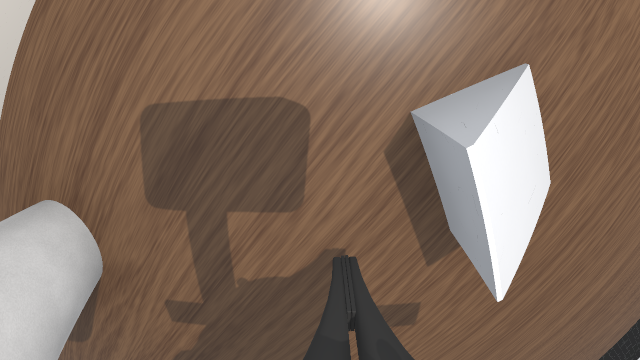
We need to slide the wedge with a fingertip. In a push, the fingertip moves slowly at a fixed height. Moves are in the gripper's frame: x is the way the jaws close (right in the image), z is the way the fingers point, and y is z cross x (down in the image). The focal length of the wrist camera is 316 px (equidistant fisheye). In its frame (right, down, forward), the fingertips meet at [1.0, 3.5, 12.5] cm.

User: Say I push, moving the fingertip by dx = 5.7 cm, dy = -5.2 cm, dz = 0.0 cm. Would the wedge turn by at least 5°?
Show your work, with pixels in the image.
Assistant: The push goes from [344, 264] to [494, 141].
In the image, it goes mostly right.
The center of mass is at [493, 171]. Projected to the push's height, it's at [488, 167].
The push's line passes above the center of mass.
Pushing right, above the center of mass, turns it clockwise.
Answer: Yes
